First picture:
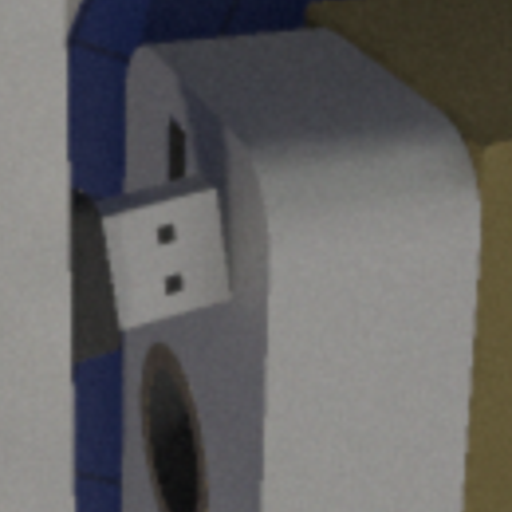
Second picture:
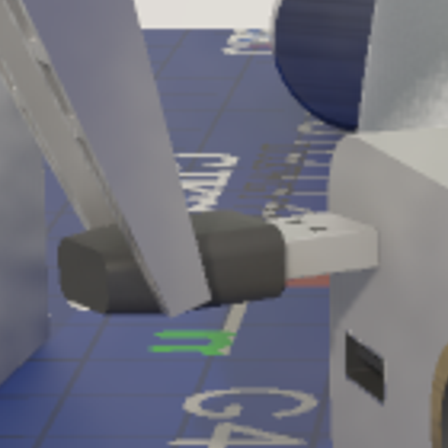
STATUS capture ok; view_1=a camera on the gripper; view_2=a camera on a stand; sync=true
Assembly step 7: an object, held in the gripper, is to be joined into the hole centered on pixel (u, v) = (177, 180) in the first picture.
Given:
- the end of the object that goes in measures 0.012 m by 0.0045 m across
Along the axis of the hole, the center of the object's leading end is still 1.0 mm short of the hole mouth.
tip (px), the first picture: (217, 235)
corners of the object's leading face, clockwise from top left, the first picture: (201, 172), (217, 187), (232, 299), (217, 282)
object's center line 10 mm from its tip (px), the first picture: (121, 262)
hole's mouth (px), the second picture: (364, 367)
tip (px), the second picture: (353, 239)
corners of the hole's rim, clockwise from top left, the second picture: (345, 331), (383, 360), (384, 404), (345, 374)
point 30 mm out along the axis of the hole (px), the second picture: (102, 399)
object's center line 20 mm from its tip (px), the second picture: (188, 261)
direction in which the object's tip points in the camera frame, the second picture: [0.80, -0.11, 0.59]
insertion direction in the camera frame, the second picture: [0.87, -0.08, 0.48]
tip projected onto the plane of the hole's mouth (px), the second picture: (361, 238)
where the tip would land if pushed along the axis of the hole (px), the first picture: (226, 234)
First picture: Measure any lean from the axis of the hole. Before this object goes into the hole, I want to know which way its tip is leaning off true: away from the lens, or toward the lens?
Toward the lens
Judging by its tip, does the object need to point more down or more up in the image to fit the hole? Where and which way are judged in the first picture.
down
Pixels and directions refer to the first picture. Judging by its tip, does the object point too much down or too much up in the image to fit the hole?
up
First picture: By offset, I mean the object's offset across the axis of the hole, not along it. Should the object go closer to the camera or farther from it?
Farther
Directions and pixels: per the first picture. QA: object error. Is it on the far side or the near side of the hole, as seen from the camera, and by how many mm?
Near side, 13.8 mm
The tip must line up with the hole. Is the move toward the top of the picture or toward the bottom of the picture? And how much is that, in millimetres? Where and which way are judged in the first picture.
6.1 mm up
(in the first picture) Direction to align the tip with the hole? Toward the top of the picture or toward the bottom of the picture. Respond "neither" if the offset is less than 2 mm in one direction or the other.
up
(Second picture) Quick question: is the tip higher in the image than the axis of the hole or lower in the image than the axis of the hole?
higher
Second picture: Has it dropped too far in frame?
No
